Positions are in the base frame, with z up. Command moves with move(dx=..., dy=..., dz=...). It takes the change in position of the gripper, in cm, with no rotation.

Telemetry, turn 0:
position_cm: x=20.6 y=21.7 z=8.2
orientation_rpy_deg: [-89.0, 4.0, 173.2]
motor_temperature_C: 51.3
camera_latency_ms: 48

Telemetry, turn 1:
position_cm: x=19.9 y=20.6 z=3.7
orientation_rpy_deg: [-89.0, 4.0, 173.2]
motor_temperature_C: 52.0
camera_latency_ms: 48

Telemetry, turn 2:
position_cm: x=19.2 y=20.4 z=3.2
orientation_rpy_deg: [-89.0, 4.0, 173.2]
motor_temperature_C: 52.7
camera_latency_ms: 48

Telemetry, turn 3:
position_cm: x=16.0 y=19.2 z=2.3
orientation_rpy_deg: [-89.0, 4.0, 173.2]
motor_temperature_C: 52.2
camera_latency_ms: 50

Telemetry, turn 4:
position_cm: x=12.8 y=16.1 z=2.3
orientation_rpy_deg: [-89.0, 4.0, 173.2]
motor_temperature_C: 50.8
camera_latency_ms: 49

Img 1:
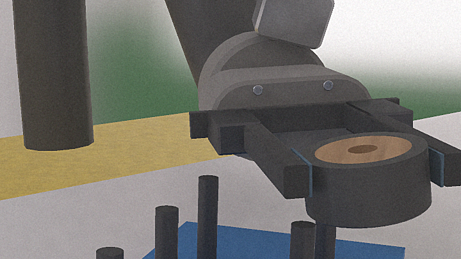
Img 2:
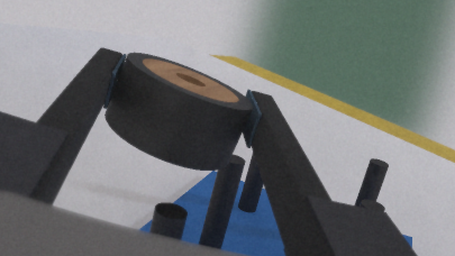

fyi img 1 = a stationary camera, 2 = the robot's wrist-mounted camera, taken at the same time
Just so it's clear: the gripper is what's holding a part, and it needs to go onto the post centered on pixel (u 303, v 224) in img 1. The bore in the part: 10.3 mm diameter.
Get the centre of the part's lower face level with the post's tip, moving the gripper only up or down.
move(dx=0.0, dy=0.0, dz=-0.5)
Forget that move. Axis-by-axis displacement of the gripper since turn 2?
x=-6.4 y=-4.3 z=-0.9
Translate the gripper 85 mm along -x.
move(dx=-8.5, dy=0.0, dz=0.0)
